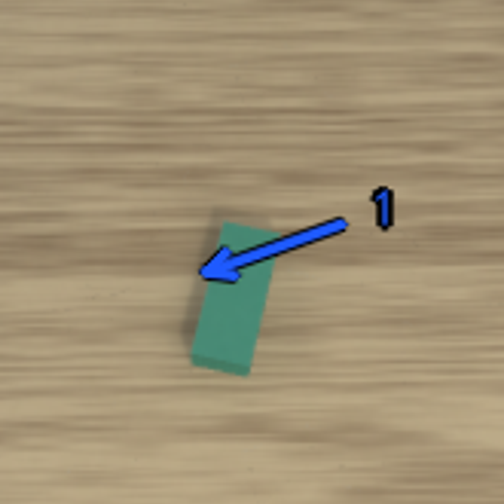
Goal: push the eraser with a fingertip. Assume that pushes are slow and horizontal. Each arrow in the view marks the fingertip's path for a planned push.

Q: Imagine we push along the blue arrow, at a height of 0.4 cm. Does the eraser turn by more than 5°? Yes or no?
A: Yes
